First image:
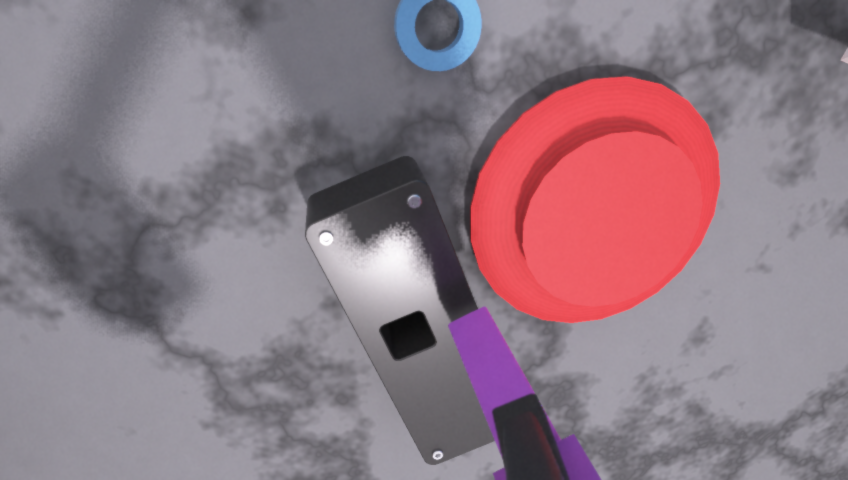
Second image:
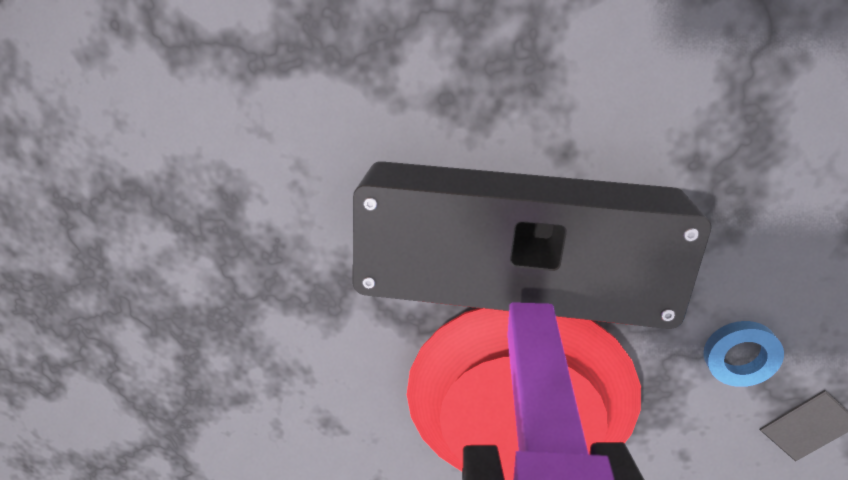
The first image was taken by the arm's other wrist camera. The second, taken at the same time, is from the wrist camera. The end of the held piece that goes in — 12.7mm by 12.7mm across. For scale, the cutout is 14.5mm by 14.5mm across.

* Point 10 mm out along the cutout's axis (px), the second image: [540, 261]
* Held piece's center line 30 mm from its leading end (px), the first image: [503, 391]
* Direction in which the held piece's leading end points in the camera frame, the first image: [-0.16, -0.38, 0.91]
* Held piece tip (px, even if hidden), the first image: [474, 330]
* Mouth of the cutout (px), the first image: [408, 336]
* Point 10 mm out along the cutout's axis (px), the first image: [412, 355]
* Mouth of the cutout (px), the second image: [537, 246]
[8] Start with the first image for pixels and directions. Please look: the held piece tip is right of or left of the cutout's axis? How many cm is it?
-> Right, 2.0 cm
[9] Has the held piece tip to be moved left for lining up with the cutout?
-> Yes
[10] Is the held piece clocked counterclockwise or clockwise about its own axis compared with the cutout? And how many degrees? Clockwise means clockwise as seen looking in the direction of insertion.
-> Counterclockwise, 3.7 degrees
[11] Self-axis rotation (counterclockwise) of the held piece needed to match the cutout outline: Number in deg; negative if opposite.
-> -3.7
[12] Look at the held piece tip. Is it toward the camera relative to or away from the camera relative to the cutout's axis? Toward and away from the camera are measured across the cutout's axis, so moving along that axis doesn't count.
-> Toward
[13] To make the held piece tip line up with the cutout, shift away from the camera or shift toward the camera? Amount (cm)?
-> Away, 0.1 cm
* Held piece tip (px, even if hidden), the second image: [529, 320]
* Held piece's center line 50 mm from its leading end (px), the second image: [550, 447]
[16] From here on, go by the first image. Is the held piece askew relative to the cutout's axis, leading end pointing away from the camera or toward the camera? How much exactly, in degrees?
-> Away, 2.3 degrees
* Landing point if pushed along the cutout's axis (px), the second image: [528, 303]
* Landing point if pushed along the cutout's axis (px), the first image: [466, 312]
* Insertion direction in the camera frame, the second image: [0.12, -0.42, 0.90]
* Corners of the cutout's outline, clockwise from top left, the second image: [516, 222], [566, 226], [558, 270], [510, 265]
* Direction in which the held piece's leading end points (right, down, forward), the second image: [0.09, -0.44, 0.89]
